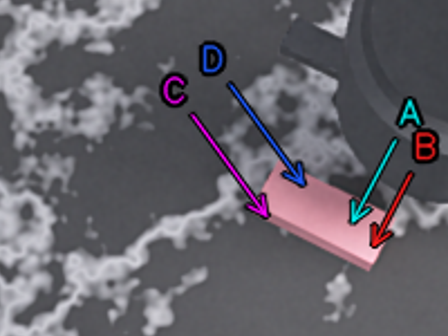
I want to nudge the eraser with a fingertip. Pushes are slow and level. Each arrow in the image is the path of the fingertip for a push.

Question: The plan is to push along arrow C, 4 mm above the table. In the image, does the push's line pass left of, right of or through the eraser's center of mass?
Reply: Left of it

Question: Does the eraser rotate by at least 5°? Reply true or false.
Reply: true
